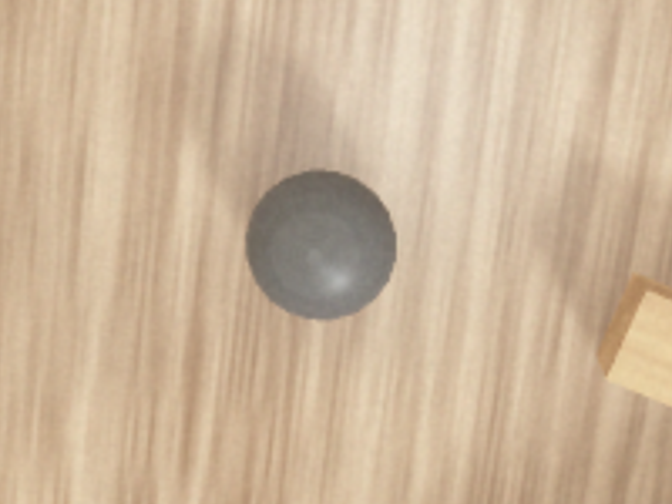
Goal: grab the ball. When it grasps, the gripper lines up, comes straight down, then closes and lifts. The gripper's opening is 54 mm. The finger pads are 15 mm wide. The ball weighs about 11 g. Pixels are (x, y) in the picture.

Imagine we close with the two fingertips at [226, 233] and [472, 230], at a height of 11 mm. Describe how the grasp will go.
It's held firmly, and lifts cleanly.
